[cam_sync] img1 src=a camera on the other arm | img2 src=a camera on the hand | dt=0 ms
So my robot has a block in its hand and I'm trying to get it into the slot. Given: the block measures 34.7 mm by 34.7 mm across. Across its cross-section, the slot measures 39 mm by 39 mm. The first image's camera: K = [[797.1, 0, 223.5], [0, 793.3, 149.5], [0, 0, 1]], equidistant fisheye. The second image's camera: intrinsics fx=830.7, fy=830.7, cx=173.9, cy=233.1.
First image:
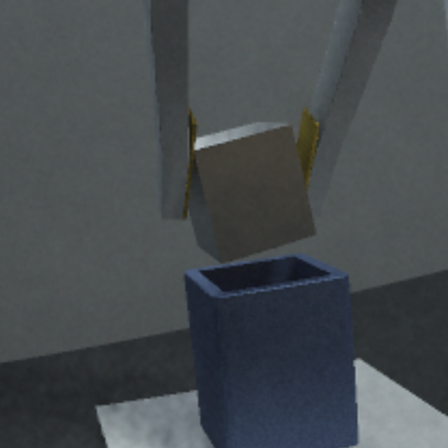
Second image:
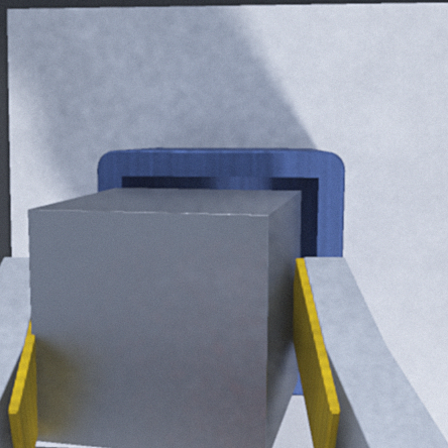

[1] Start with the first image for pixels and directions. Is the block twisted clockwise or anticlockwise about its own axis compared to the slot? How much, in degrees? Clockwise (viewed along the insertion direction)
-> 0°

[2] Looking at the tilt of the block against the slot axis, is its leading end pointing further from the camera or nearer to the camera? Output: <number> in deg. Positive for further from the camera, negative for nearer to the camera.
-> 4

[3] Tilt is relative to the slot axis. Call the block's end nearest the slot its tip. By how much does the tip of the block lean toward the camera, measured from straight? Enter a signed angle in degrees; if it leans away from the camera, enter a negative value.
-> -4°

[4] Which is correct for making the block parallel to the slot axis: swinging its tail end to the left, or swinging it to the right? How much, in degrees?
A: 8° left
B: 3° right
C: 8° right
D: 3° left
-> C

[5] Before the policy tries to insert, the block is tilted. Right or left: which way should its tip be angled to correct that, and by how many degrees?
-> Left, 8 degrees

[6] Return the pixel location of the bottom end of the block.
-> [254, 240]

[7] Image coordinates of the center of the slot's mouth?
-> [262, 272]

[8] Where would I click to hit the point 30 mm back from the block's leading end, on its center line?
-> [235, 160]

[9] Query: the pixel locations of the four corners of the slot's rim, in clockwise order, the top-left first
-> [197, 270], [294, 256], [332, 274], [223, 292]

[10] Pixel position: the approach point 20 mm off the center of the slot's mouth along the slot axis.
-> [257, 218]

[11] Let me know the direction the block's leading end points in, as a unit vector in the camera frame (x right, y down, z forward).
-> [0.23, 0.97, 0.12]

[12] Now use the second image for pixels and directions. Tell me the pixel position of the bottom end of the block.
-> [206, 282]

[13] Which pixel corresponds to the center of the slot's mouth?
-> [218, 274]

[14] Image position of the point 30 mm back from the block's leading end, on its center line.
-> [162, 319]

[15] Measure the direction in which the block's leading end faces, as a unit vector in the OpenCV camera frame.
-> [0.26, -0.13, 0.96]

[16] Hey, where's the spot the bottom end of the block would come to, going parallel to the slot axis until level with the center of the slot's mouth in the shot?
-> [210, 272]

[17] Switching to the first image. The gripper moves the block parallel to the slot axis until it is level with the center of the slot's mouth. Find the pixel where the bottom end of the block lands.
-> [257, 273]

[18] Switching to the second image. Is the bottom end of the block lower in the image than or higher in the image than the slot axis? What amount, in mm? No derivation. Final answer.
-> Higher, 0.3 mm

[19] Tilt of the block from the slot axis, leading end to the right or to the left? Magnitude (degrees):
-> Right, 9°

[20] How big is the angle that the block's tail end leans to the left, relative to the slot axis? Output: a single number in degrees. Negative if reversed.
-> 9
